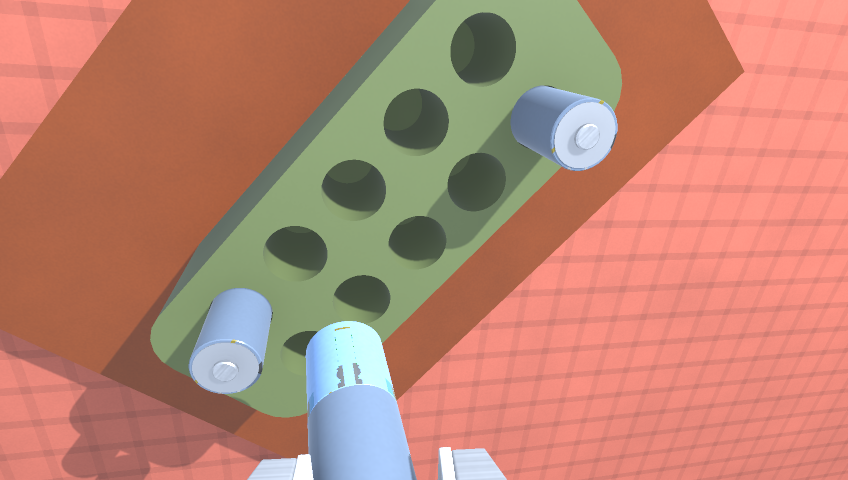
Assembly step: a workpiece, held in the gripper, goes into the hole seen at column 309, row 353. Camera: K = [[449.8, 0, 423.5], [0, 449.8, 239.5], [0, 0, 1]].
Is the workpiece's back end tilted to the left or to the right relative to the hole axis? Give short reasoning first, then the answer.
Tip at (344, 350)
20 mm back along its center line: (356, 436)
If it were straight, that would be at (350, 434)
The difference has a component of 6.0 px to the right
At about 6.71 px/mm, that's 6.0 / 6.71 = 0.9 mm
Its back end leans asin(0.9 / 20) = 3° that way, so its tip points to the left
=> right

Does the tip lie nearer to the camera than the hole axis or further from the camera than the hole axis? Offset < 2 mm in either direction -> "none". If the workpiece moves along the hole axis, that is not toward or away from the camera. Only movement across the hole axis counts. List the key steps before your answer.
Tip at (344, 350), hole at (309, 353)
Gap along the axis ≈ 29.9 mm
Pushed straight in, it lands at (338, 275)
Its miss has a component of 77.2 px nearer to the camera
Scale that way ≈ 3.27 px/mm
Offset = 77.2 / 3.27 = 23.6 mm
=> nearer
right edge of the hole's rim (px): (337, 352)
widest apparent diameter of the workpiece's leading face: 77 px
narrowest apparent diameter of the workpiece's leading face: 58 px
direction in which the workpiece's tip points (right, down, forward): [-0.25, -0.44, 0.86]
